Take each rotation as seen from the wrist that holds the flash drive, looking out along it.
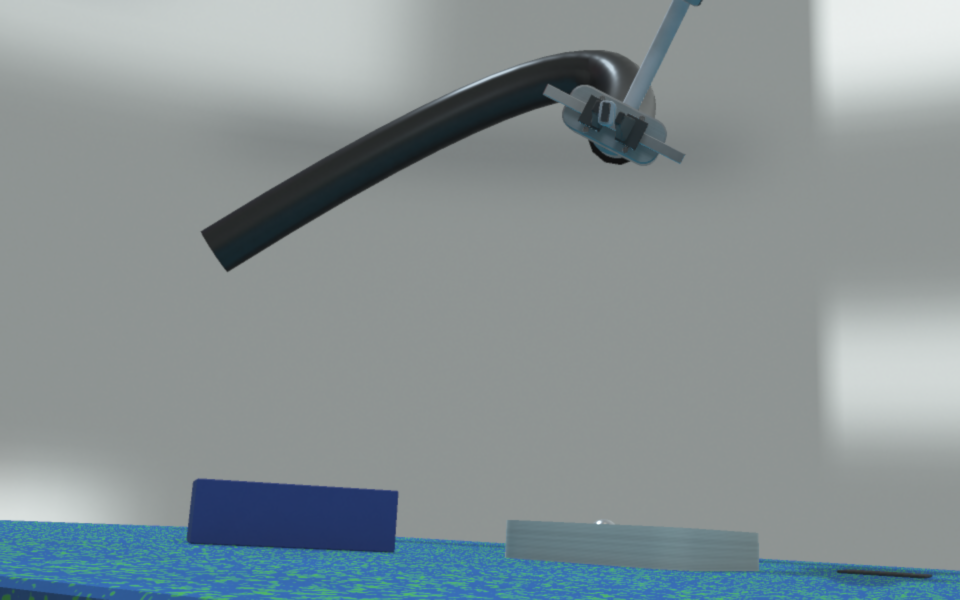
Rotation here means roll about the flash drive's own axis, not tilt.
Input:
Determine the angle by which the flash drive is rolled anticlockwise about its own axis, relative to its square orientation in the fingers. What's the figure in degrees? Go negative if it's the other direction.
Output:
-20
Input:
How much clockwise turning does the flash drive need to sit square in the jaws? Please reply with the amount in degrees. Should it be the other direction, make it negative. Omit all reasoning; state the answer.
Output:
-20
